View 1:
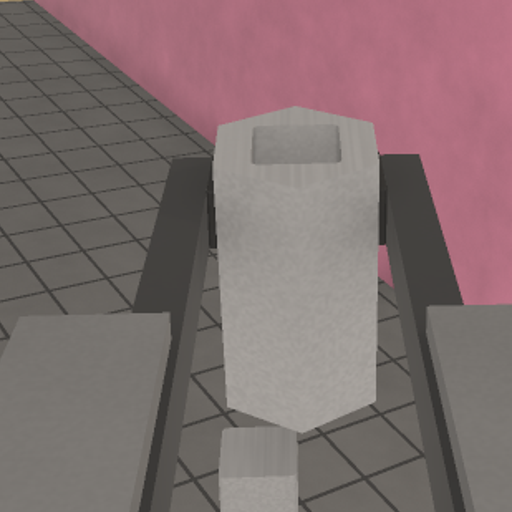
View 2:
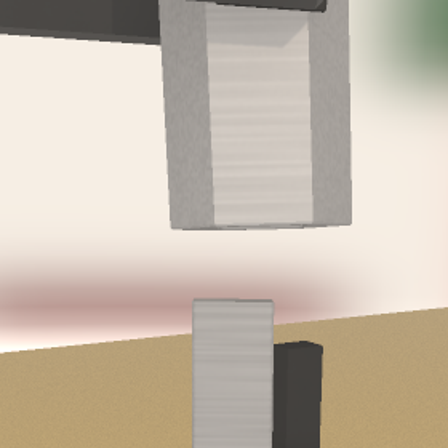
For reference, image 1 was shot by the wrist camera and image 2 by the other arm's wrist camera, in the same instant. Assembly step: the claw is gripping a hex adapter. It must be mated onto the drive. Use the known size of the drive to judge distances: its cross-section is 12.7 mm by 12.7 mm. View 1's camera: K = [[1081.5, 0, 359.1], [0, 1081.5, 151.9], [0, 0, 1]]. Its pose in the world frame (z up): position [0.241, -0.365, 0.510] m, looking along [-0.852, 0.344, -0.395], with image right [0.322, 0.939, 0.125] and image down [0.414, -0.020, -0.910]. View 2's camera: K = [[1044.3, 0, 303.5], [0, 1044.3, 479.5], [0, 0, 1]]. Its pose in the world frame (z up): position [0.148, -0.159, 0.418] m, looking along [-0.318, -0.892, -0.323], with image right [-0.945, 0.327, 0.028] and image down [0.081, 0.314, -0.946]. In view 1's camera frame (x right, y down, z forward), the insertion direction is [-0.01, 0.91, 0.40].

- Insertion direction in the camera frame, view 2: [-0.02, 0.98, 0.21]
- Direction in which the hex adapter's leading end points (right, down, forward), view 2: [0.03, 0.98, 0.21]
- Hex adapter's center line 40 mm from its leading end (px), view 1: (296, 164)
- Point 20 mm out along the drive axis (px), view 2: (233, 170)
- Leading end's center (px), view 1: (301, 378)
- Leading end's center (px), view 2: (261, 227)
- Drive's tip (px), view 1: (258, 451)
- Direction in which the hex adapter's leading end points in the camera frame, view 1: [-0.01, 0.89, 0.45]
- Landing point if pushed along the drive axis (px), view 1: (302, 433)
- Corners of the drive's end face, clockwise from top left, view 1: (222, 428), (296, 425), (297, 475), (218, 478)
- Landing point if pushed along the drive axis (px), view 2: (261, 302)
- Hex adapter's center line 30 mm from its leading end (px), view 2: (254, 14)

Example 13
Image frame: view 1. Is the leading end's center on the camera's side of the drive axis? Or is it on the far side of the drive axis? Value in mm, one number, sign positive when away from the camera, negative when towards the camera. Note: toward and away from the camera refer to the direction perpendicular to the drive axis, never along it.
4.1

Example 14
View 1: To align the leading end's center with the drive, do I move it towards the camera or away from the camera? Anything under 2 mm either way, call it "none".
Towards
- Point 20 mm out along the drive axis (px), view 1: (254, 350)

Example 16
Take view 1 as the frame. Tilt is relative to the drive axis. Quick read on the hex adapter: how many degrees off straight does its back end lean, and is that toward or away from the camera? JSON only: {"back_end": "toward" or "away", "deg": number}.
{"back_end": "toward", "deg": 3}

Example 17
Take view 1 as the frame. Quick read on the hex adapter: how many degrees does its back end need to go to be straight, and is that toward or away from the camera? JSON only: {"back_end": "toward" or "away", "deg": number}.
{"back_end": "away", "deg": 3}
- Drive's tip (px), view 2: (233, 300)
